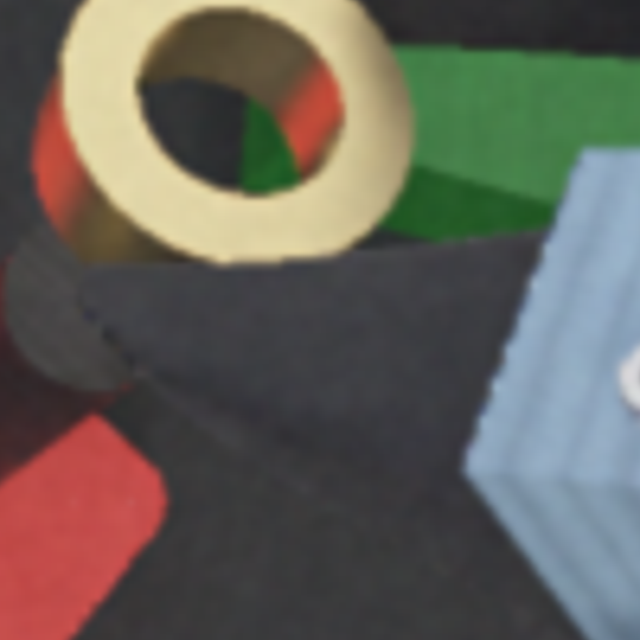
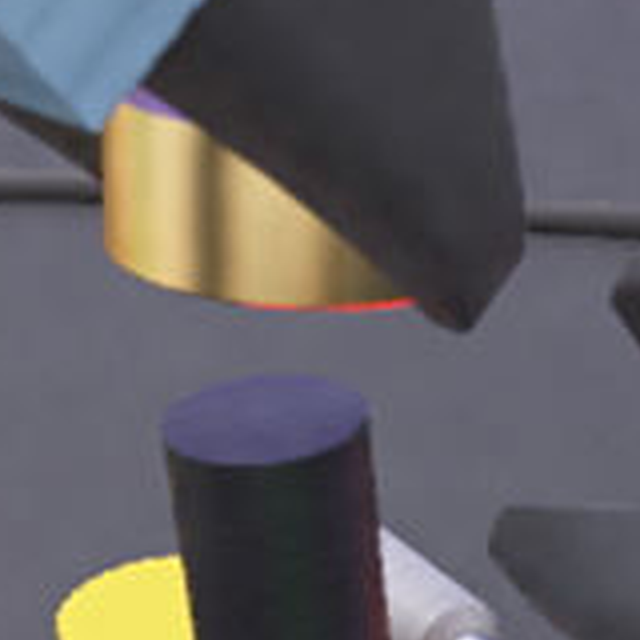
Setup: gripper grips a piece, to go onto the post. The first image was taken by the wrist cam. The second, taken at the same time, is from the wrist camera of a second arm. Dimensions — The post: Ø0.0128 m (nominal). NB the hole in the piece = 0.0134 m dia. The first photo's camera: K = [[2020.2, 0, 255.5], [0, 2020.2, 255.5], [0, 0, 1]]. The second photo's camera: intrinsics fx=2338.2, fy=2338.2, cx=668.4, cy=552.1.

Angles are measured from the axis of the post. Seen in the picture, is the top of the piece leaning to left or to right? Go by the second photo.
right
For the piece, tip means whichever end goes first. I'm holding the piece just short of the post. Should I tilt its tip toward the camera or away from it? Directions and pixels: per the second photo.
Away from the camera.
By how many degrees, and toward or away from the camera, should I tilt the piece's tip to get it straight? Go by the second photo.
4 degrees, away from the camera.
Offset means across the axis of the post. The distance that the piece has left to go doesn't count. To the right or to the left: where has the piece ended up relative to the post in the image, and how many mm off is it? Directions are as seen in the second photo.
To the right, 3.4 mm
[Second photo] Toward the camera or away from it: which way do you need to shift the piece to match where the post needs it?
Away
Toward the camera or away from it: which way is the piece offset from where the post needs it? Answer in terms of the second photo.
Toward
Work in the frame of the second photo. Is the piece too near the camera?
Yes
